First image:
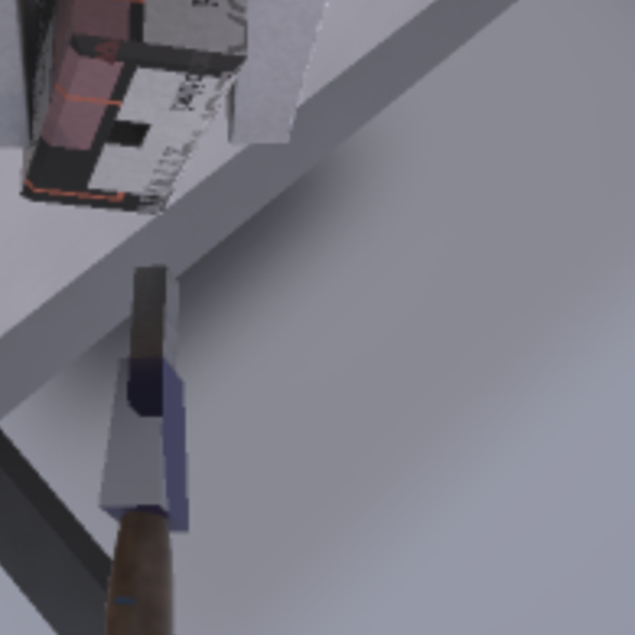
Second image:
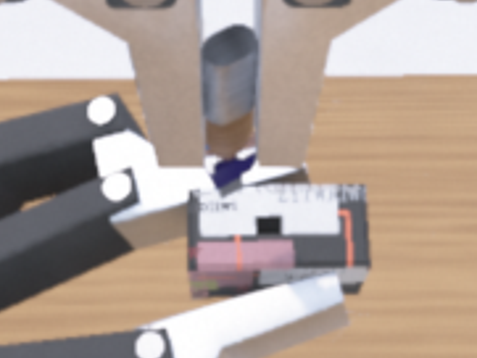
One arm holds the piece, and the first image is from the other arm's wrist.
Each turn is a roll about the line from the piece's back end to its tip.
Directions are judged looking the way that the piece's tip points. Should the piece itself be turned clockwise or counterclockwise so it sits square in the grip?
clockwise
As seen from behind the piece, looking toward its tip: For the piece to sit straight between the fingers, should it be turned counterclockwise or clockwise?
clockwise
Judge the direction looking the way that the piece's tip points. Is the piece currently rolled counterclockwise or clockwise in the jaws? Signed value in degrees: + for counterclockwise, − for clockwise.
28
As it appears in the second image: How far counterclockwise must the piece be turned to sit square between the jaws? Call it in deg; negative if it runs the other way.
-28
